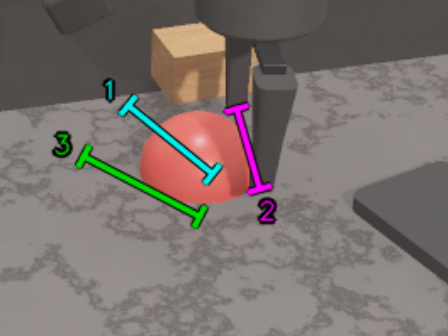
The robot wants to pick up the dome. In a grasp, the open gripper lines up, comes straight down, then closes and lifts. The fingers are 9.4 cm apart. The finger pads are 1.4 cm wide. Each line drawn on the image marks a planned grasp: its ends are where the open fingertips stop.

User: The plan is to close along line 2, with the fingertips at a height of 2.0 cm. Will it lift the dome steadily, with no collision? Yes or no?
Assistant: No
